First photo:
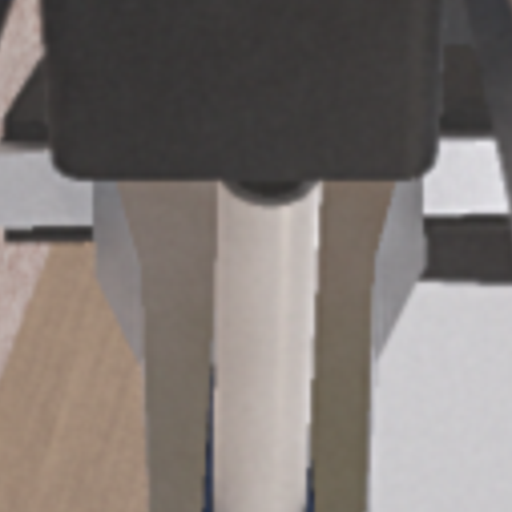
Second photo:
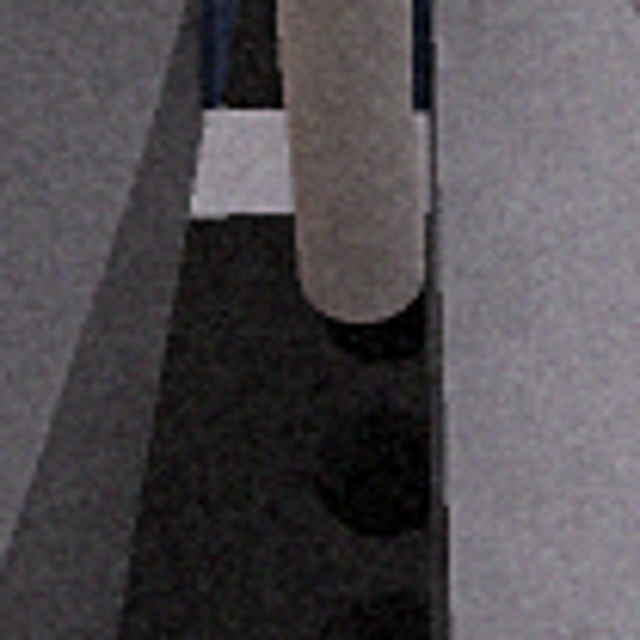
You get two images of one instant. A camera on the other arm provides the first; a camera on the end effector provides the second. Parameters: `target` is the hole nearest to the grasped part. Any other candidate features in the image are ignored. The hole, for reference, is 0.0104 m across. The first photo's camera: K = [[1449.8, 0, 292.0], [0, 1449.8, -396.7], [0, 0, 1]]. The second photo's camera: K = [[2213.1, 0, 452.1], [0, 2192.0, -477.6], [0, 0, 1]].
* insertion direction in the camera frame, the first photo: [0.00, -0.93, -0.36]

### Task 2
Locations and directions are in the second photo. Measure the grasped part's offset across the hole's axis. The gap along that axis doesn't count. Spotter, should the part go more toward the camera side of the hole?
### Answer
No
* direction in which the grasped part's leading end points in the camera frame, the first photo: [0.03, -0.94, -0.34]
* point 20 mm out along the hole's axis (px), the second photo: [381, 156]
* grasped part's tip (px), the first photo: [269, 169]

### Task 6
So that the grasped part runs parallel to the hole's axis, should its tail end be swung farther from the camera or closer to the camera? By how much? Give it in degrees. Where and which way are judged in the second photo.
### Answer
1 degree closer
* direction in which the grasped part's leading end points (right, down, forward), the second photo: [0.01, 0.80, 0.60]
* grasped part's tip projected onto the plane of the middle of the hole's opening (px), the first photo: [269, 109]
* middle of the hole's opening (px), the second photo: [381, 303]
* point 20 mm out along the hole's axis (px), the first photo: [285, 278]
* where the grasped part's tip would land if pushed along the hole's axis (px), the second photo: [362, 318]
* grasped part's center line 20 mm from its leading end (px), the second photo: [353, 108]
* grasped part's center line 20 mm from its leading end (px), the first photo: [264, 325]
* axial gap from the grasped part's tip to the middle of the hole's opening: 7.3 mm

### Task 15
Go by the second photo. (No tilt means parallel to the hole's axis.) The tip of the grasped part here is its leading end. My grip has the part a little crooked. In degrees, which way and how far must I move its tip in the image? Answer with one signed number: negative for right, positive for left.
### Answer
2°

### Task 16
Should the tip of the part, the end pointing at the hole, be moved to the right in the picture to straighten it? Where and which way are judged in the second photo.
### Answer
No
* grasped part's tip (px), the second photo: [362, 267]
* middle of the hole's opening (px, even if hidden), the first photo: [284, 119]
